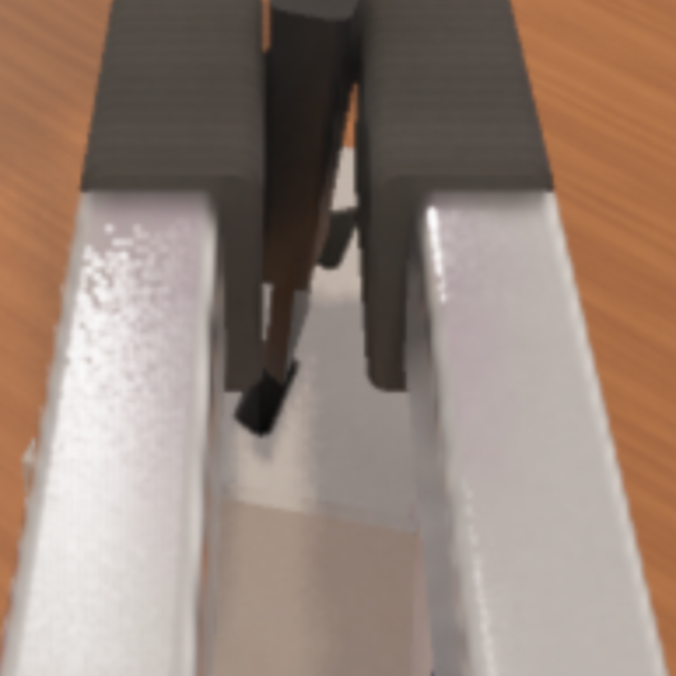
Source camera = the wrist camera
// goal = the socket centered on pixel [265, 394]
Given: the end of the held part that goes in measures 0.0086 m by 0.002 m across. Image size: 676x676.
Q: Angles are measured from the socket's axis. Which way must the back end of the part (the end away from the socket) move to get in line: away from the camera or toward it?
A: Away from the camera
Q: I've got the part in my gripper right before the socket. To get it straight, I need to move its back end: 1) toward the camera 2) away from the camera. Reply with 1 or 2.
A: 2
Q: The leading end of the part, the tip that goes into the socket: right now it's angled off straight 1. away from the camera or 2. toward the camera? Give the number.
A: 1
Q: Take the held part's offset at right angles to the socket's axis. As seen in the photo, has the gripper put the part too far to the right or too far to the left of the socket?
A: It has put it too far to the right.
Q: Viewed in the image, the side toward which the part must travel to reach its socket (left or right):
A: Left
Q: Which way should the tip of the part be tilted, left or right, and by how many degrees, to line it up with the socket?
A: Right, 5.3 degrees
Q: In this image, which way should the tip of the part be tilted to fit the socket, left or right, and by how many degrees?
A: Right, 5.3 degrees
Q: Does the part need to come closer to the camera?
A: No.
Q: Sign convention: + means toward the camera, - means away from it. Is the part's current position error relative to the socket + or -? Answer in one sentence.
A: The error is +.
